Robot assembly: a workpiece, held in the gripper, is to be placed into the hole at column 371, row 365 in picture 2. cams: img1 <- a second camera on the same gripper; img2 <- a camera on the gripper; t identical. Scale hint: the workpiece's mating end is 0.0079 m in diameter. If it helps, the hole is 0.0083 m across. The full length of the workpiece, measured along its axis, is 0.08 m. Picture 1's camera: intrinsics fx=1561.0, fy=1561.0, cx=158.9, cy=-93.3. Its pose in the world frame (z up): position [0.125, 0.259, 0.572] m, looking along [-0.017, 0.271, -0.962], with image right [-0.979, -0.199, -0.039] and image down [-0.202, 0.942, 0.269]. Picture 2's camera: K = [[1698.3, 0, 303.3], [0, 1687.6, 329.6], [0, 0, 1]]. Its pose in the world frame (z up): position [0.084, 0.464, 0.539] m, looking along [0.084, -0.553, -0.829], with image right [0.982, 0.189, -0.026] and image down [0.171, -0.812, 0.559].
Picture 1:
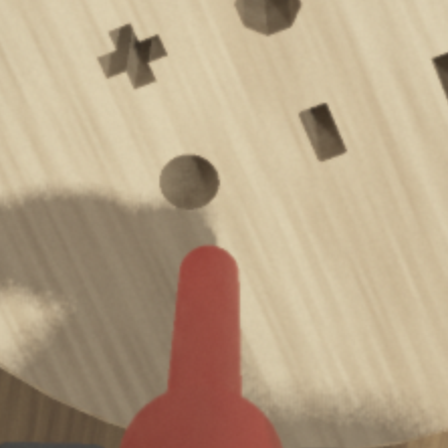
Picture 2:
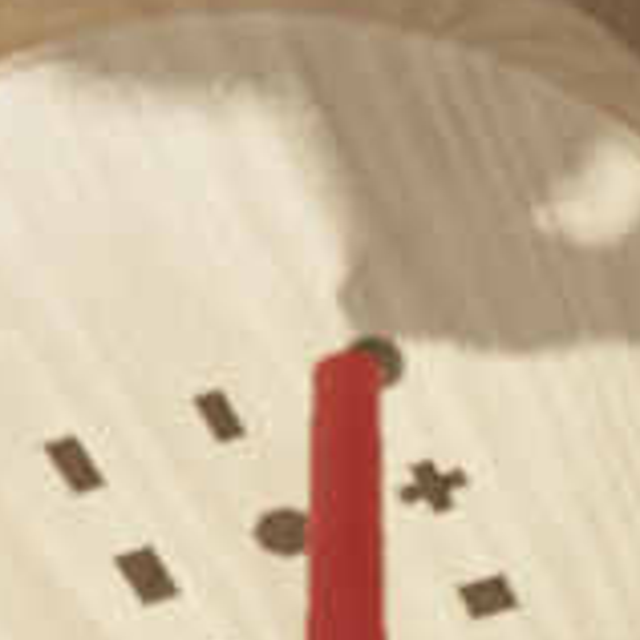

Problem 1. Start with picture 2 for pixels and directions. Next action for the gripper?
Tilt the workpiece's tail end 11° towards the camera, pivoting on its leading end. Move the workpiece 2.8 mm right and 7.4 mm away from the camera. Then slide it straight in.
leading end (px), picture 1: [209, 274]
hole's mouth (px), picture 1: [189, 182]
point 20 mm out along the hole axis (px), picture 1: [186, 252]
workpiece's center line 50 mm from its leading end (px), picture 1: [202, 430]
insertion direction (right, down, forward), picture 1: [0.04, -0.27, 0.96]
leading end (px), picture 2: [346, 374]
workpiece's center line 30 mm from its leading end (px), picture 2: [346, 600]
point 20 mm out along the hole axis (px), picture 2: [372, 472]
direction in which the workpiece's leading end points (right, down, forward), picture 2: [0.02, -0.71, 0.70]
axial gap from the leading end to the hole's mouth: 12.2 mm
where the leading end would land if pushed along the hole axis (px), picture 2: [346, 313]
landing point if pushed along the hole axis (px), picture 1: [209, 231]

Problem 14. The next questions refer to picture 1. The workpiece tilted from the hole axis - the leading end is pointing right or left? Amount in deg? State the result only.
right, 1°

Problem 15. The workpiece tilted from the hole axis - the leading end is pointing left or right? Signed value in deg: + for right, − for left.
1
